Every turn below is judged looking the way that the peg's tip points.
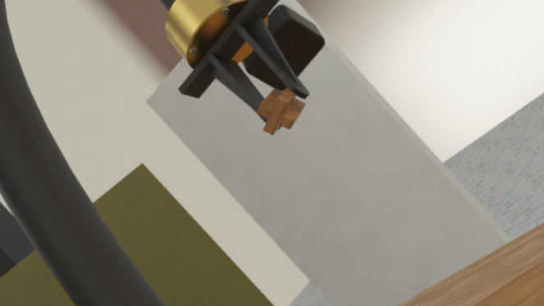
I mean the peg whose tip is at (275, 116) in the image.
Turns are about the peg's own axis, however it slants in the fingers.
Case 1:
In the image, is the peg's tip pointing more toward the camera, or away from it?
toward
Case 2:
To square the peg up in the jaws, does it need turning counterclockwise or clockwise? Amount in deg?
counterclockwise, 15°
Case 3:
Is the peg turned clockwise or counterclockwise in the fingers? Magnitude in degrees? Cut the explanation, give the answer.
clockwise, 15°
